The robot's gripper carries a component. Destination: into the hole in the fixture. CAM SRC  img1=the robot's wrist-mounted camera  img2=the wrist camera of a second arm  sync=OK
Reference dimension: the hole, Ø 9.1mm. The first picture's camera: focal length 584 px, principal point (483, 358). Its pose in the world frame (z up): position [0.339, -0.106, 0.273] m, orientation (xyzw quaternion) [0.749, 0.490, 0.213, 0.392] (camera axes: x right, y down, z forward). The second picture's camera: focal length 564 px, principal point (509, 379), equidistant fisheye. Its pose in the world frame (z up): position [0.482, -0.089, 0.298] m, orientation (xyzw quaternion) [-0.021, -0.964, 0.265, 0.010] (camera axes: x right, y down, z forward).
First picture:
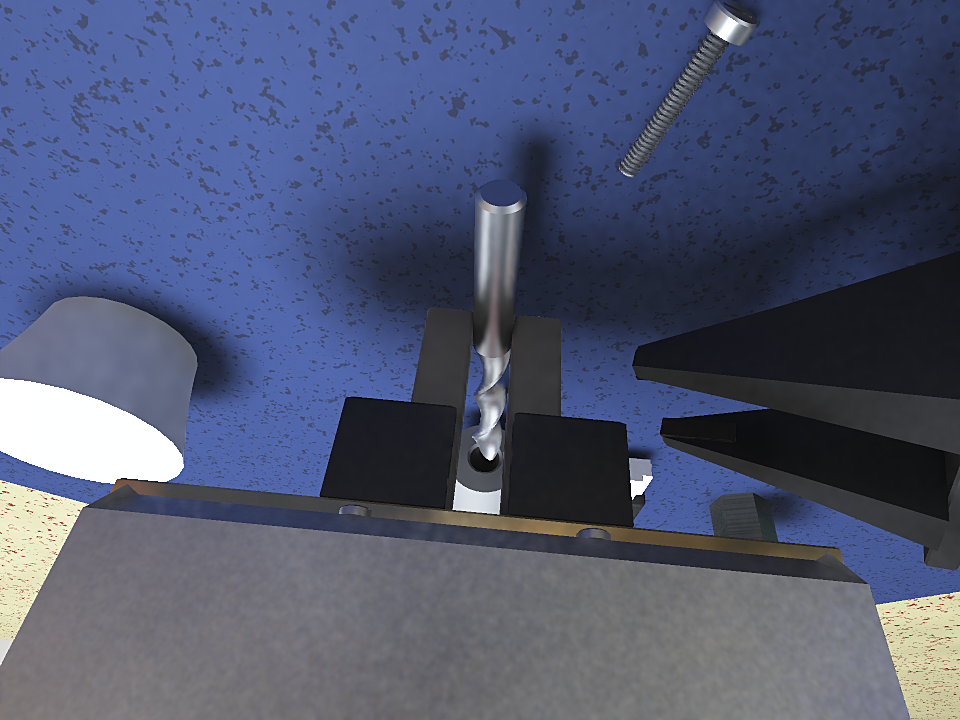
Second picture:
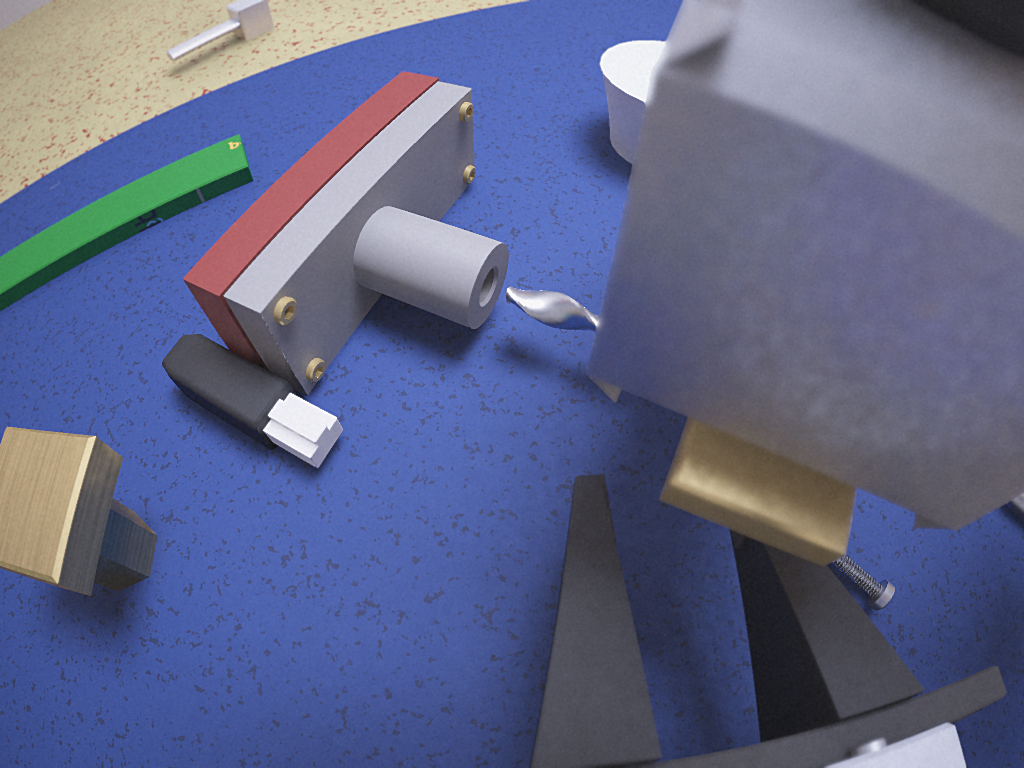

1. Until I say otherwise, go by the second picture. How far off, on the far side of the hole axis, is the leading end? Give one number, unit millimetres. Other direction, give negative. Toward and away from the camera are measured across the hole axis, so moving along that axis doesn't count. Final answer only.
0

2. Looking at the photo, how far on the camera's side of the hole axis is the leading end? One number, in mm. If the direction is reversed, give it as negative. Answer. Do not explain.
0

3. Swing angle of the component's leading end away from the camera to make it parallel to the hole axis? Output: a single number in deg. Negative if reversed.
-1

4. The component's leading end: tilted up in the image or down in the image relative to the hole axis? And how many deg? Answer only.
2° down

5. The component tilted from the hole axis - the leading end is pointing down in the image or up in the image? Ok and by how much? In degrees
2° down

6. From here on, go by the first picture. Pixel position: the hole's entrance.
(484, 457)

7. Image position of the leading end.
(486, 448)

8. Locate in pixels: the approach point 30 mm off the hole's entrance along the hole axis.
(490, 404)

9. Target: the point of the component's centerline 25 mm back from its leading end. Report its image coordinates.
(488, 404)

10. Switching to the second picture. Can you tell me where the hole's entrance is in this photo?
(489, 286)

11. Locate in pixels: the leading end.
(510, 294)

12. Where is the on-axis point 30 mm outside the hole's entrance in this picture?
(601, 329)

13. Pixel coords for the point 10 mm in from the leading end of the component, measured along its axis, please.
(548, 307)

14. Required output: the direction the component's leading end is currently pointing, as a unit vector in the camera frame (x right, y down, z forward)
[-0.91, -0.34, 0.23]

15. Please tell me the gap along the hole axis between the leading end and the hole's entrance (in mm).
6

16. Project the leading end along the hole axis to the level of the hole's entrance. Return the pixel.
(489, 286)

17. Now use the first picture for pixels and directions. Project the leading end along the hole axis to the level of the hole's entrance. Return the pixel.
(485, 457)
